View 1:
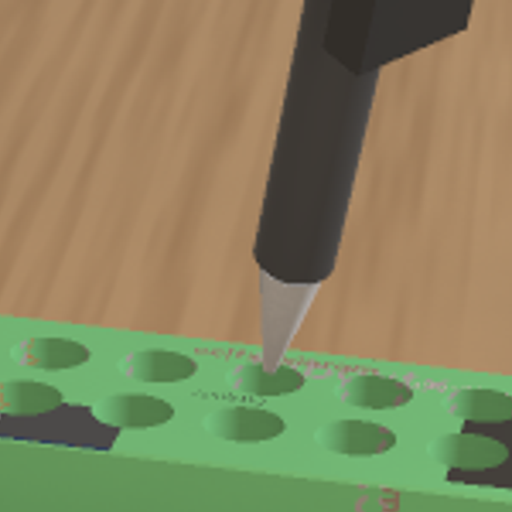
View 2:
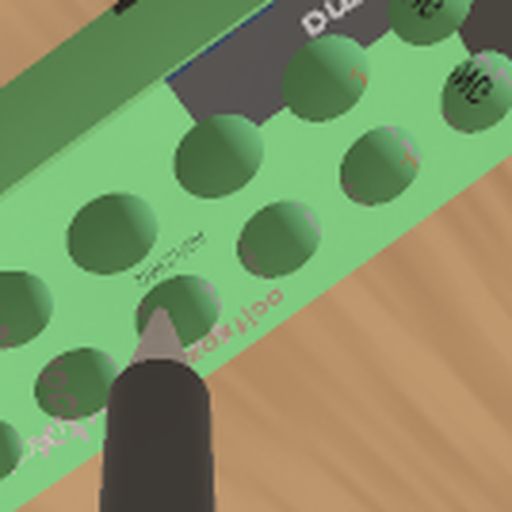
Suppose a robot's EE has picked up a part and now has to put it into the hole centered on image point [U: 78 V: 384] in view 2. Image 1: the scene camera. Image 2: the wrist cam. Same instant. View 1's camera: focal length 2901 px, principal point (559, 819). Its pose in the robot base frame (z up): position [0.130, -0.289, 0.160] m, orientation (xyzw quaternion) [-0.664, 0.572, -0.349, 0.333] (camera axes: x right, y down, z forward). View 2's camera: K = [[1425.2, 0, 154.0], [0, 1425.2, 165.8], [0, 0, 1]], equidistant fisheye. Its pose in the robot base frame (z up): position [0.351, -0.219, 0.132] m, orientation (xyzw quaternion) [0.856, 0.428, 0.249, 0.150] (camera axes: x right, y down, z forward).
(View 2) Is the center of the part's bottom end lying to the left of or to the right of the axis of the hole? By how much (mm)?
10.7 mm right
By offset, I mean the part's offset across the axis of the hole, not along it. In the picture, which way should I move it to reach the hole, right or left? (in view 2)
left
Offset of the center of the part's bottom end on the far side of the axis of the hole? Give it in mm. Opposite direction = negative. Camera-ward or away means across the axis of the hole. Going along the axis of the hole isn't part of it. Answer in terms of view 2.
-6.1
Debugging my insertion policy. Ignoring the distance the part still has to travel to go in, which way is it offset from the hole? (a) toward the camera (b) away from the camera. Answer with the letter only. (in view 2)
a
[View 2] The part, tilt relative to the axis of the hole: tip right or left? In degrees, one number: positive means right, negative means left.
14
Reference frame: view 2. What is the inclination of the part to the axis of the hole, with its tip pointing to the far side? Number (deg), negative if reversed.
13
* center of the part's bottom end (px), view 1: (269, 369)
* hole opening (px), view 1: (373, 392)
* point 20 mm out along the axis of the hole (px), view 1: (381, 231)
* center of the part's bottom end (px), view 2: (160, 314)
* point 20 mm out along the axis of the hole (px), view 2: (132, 510)
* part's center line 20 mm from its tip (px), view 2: (158, 421)
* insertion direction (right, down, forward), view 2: [-0.30, -0.47, 0.83]
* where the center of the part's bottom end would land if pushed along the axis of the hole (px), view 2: (151, 298)
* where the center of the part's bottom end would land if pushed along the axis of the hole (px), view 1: (269, 392)
